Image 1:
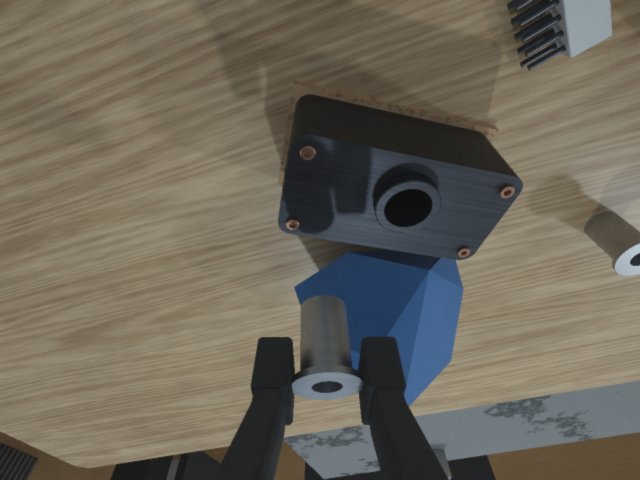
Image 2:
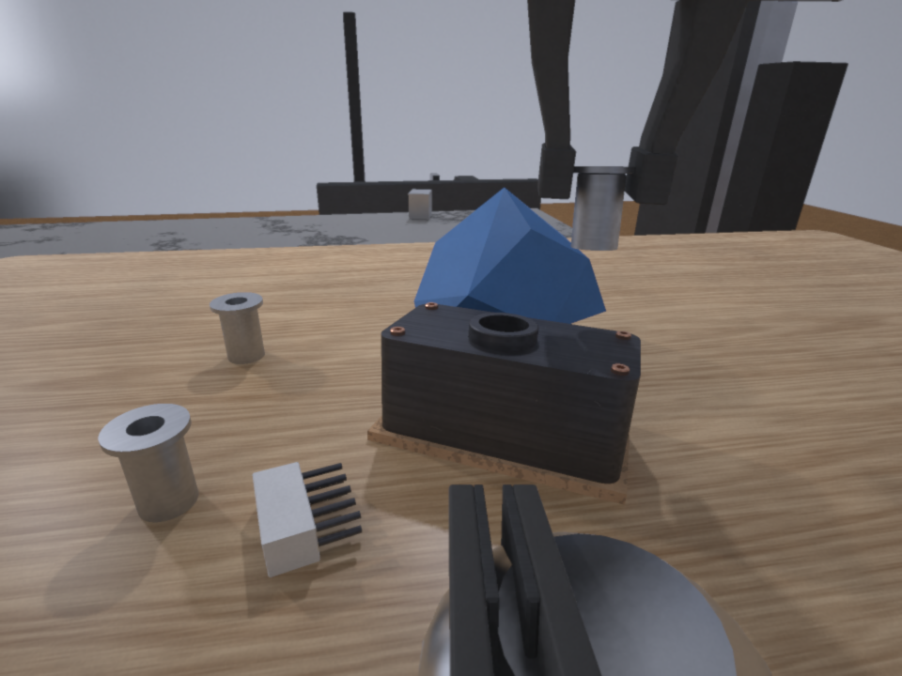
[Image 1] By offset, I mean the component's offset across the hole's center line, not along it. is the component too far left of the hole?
yes
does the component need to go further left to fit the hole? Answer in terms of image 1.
no
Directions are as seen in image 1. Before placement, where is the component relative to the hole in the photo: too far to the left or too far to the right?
It's too far to the left.
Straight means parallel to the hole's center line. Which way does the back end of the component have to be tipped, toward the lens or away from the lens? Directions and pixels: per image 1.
Toward the lens
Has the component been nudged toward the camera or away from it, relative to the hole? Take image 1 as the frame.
Away from it
